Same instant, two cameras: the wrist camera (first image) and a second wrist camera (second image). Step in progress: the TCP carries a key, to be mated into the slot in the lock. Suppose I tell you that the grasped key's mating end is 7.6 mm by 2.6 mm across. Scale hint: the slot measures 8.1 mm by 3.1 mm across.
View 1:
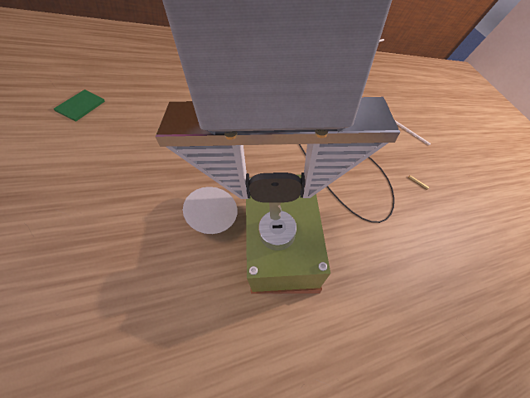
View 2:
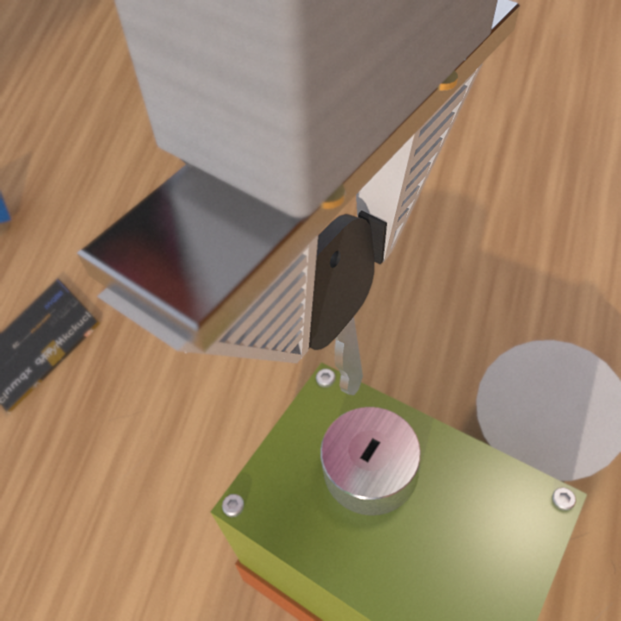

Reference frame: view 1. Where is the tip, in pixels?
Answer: (275, 218)
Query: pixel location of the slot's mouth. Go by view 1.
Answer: (277, 226)
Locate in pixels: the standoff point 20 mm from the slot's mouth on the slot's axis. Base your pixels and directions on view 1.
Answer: (277, 215)
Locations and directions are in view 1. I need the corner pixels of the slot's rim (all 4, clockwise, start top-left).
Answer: (272, 225), (282, 224), (282, 228), (272, 228)
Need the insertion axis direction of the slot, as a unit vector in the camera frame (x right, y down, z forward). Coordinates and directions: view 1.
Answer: [0.04, 0.52, 0.86]
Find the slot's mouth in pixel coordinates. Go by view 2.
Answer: (370, 450)
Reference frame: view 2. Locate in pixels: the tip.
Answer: (352, 390)
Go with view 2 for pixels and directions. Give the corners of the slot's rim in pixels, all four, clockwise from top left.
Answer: (372, 437), (381, 442), (368, 463), (359, 458)
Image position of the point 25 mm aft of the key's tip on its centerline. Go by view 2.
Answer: (342, 334)
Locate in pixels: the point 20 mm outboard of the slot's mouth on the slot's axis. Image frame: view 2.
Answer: (369, 419)
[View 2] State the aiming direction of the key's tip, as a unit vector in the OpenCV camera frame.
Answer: [0.15, 0.66, 0.74]
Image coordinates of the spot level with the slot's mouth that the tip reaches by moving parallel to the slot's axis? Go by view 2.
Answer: (355, 436)
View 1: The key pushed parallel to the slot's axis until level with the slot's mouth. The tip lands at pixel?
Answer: (275, 233)
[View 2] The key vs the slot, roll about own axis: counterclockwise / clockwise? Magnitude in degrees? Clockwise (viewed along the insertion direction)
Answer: 3° clockwise
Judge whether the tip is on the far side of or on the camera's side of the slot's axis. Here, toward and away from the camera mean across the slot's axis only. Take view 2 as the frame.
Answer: Far side
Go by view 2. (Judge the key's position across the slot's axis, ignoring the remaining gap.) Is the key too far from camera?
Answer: Yes
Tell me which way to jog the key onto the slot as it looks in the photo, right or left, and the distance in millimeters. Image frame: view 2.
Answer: Right, 4.3 millimeters
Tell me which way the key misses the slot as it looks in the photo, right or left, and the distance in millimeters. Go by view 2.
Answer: Left, 4.3 millimeters
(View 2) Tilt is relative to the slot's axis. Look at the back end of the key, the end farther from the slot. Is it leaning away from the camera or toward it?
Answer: Away
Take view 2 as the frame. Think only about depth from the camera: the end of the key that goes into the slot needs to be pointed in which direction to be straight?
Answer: Away from the camera
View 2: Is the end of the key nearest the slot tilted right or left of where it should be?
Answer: right
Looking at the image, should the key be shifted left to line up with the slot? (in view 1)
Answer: No
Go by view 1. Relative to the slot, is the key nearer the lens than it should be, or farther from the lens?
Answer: Nearer
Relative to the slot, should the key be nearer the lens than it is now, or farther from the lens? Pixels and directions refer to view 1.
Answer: Farther
